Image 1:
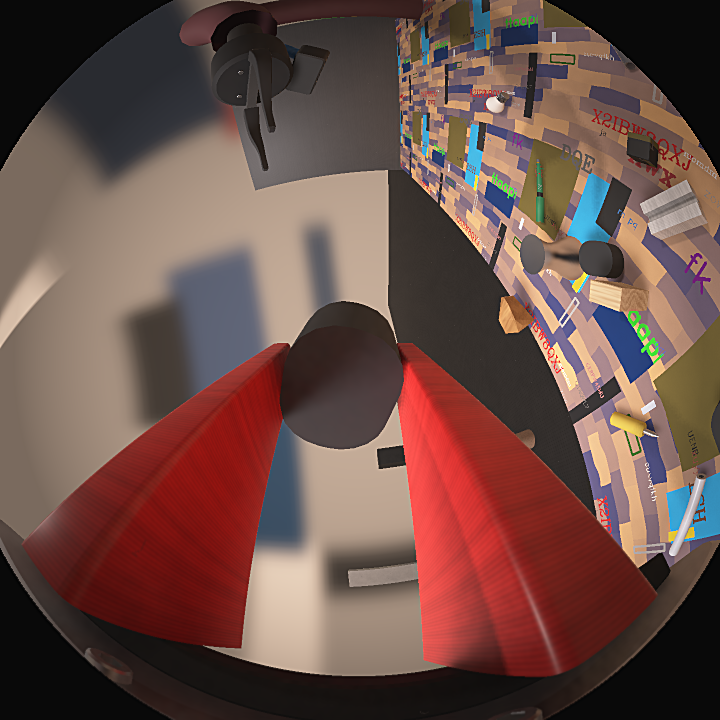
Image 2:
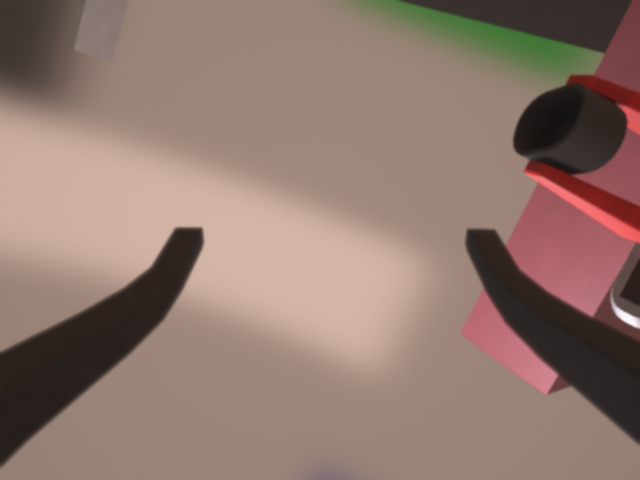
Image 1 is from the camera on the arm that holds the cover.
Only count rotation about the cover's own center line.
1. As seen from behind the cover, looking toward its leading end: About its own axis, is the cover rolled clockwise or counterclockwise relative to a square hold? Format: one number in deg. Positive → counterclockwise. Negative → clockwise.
-16
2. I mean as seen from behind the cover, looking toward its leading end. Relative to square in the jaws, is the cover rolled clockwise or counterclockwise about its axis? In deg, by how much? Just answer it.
16° clockwise
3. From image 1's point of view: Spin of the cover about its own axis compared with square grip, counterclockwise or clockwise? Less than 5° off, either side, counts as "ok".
Clockwise
